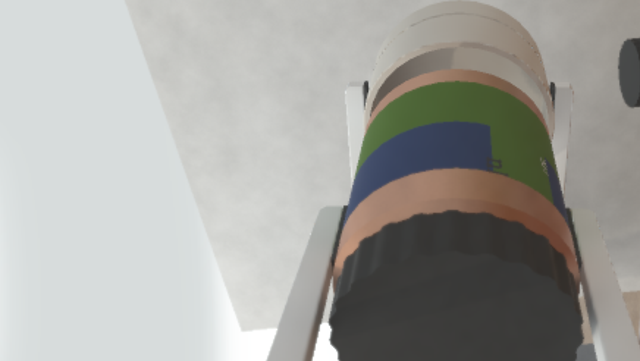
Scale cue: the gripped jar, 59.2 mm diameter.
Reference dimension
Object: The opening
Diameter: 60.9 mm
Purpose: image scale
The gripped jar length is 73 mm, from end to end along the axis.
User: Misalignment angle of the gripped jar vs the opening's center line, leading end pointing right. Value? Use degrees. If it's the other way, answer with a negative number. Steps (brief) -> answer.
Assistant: Leading end at (456, 149)
50 mm back along its center line: (455, 263)
If it were straight, that would be at (455, 263)
The difference has a component of 0.3 px right
At about 3.95 px/mm, that's 0.3 / 3.95 = 0.1 mm
Its tail end leans asin(0.1 / 50) = 0° that way
So: 0
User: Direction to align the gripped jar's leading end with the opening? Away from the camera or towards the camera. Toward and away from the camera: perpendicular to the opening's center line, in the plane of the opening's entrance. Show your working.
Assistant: Leading end at (456, 149), opening at (458, 129)
Gap along the axis ≈ 13.7 mm
Pushed straight in, it lands at (456, 125)
Its miss has a component of 3.8 px towards the camera
Scale that way ≈ 2.47 px/mm
Offset = 3.8 / 2.47 = 1.5 mm
So: Away
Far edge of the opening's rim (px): (458, 197)
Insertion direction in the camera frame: [0.02, -0.62, 0.78]
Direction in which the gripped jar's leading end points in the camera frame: [0.02, -0.62, 0.78]
